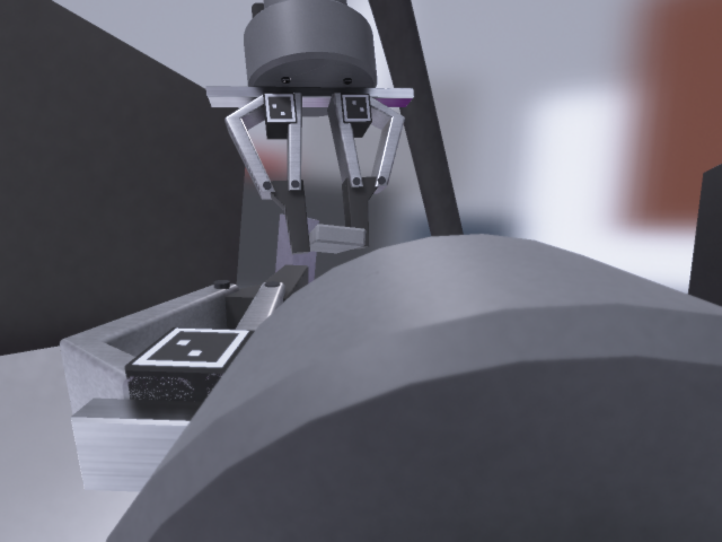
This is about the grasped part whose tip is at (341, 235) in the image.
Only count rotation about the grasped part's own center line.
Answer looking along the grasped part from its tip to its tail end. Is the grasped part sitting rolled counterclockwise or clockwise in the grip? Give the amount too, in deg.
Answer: clockwise, 10°
